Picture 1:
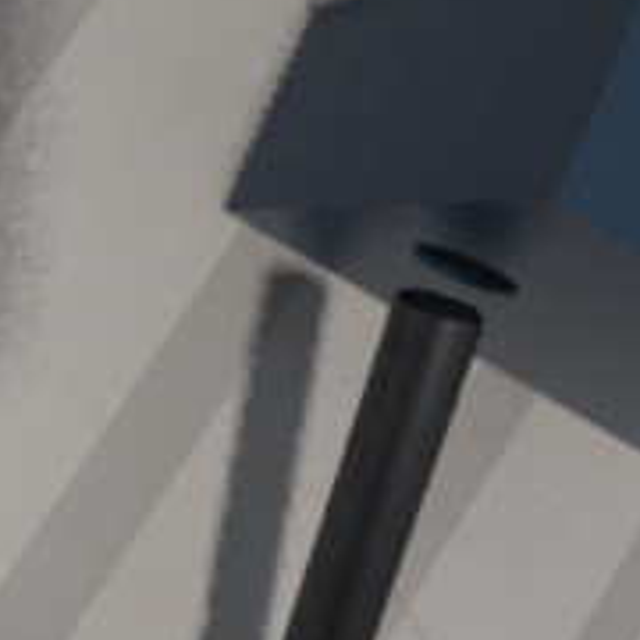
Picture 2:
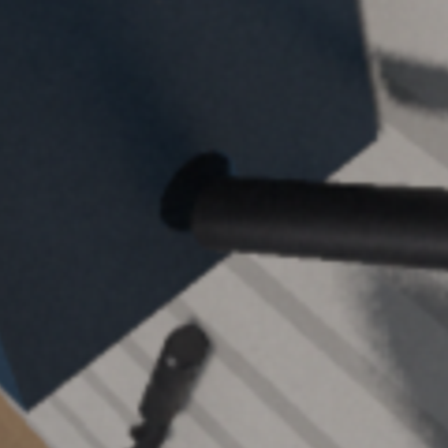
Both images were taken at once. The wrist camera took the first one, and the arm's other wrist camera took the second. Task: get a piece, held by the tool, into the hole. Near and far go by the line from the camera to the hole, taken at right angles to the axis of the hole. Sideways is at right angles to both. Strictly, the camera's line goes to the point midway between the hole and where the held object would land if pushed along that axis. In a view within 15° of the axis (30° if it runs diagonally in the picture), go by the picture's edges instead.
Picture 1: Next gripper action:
Swing the piece's back end 5 deg left and 20 deg to the near side, pivoting on its leading end. Shift the piece 0.7 mm to the far side. Then slide it straight in.
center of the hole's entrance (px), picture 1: [463, 270]
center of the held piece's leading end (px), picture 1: [442, 299]
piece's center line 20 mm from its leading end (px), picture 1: [351, 571]
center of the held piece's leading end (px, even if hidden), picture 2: [214, 212]
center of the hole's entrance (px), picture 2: [198, 192]
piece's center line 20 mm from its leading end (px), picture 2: [392, 225]
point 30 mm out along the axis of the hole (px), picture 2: [434, 356]
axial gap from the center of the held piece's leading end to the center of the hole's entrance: 2.5 mm
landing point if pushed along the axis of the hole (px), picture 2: [197, 200]
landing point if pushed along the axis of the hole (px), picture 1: [457, 265]
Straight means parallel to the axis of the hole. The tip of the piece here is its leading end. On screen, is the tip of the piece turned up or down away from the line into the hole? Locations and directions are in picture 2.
down
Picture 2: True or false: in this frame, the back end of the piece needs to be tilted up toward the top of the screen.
False
